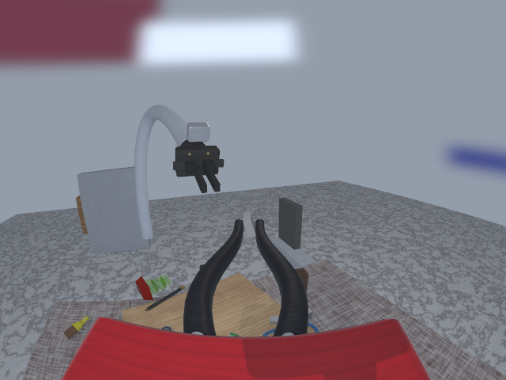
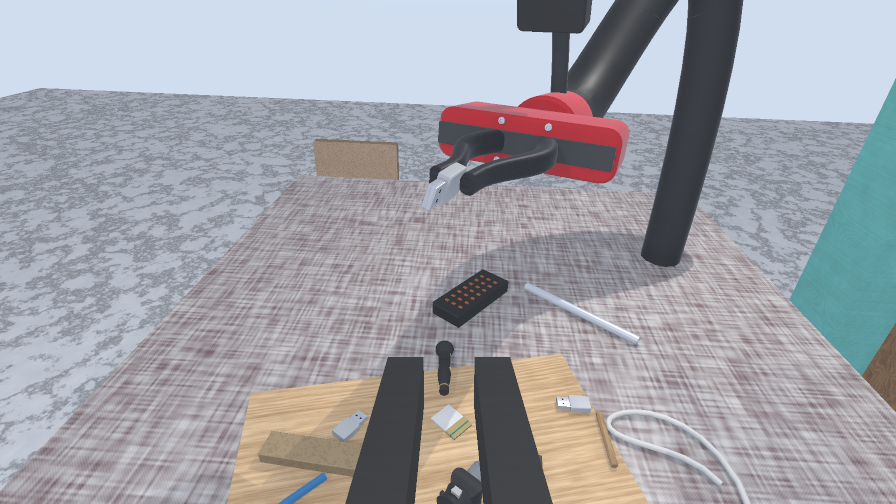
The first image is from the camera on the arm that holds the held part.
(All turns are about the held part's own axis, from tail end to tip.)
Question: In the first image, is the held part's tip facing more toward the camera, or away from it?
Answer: away
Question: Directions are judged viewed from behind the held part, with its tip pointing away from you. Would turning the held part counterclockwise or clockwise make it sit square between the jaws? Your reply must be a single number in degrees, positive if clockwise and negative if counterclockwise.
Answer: 16
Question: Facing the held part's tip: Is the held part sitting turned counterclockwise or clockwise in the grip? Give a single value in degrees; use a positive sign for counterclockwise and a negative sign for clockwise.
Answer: -16
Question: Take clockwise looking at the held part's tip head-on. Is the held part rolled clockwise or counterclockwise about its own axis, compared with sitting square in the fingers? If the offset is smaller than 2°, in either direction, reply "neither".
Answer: clockwise
